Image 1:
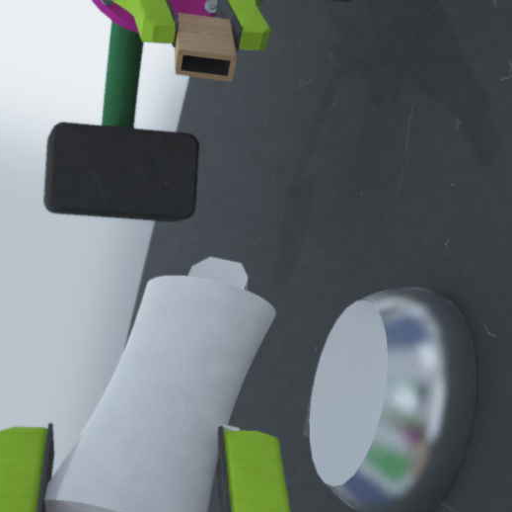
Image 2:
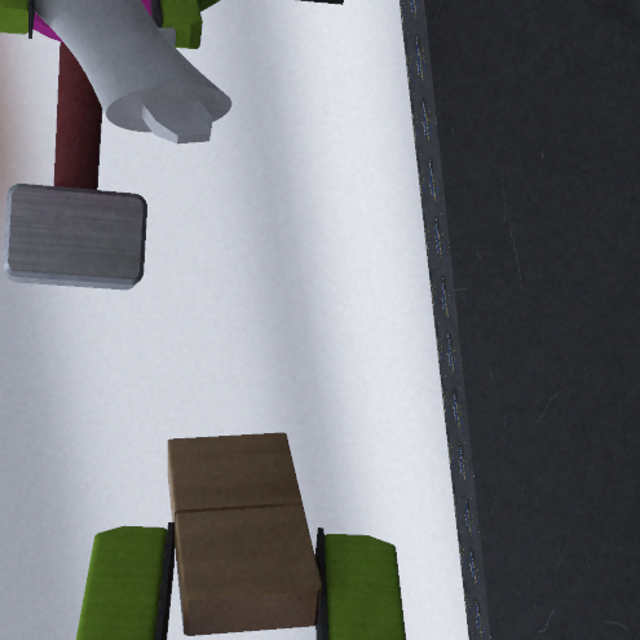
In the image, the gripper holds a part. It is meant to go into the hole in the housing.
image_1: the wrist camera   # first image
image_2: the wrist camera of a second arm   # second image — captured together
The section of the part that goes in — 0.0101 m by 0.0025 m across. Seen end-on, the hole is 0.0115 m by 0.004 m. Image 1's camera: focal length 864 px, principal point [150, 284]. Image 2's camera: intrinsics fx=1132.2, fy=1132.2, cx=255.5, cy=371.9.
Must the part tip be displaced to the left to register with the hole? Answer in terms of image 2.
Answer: Yes
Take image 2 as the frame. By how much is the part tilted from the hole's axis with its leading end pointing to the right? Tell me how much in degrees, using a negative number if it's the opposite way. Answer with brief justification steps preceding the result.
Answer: Leading end at [193, 138]
50 mm back along its center line: [97, 16]
If it were straight, that would be at [172, 26]
The difference has a component of 70.9 px to the left
At about 5.13 px/mm, that's 70.9 / 5.13 = 13.8 mm
Its rear end leans asin(13.8 / 50) = 16° that way, so its leading end points to the right
Answer: 16
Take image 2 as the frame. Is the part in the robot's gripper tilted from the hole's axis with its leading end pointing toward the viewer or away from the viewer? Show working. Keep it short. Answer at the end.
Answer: Leading end at [193, 138]
50 mm back along its center line: [97, 16]
If it were straight, that would be at [172, 26]
The difference has a component of 26.1 px toward the viewer
At about 5.06 px/mm, that's 26.1 / 5.06 = 5.2 mm
Its rear end leans asin(5.2 / 50) = 6° that way, so its leading end points away from the viewer
Answer: Away
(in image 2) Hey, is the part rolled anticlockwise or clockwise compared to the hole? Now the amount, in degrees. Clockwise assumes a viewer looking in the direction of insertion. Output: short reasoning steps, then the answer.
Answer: Across its leading end, its midline runs from [177, 140] to [210, 137]
Matched to the hole, that would run from [177, 141] to [210, 135]
So it's rolled about 6° anticlockwise
Answer: Anticlockwise, 6°
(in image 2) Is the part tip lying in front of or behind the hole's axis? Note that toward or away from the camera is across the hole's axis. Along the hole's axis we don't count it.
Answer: In front
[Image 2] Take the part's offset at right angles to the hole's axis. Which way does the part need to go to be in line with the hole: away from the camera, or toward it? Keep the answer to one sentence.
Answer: It needs to go away from the camera.
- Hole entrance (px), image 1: [205, 65]
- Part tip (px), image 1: [225, 263]
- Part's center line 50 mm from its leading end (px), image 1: [137, 474]
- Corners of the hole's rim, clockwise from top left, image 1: [183, 54], [230, 60], [227, 76], [180, 70]
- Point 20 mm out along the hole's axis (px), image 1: [209, 102]
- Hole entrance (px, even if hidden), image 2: [226, 456]
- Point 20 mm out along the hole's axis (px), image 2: [210, 355]
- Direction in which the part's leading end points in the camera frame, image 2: [0.41, 0.61, -0.68]
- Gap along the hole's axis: 69.7 mm
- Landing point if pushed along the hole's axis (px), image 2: [246, 408]
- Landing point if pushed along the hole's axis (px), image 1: [209, 93]
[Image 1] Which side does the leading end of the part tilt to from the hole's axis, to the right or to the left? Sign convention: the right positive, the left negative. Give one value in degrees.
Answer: 17
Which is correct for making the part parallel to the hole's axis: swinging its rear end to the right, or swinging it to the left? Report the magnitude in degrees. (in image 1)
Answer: Right, 17°
